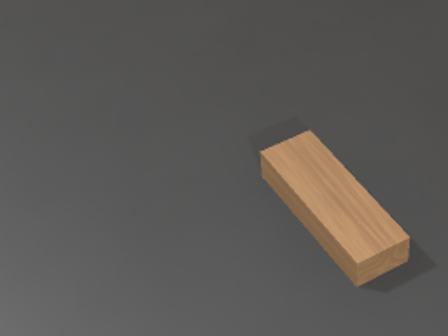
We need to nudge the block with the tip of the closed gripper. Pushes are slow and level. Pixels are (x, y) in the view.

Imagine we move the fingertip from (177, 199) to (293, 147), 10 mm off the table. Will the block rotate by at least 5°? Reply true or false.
true

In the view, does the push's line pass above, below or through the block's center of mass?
Above it

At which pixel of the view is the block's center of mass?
(332, 205)

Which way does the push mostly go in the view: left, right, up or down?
right
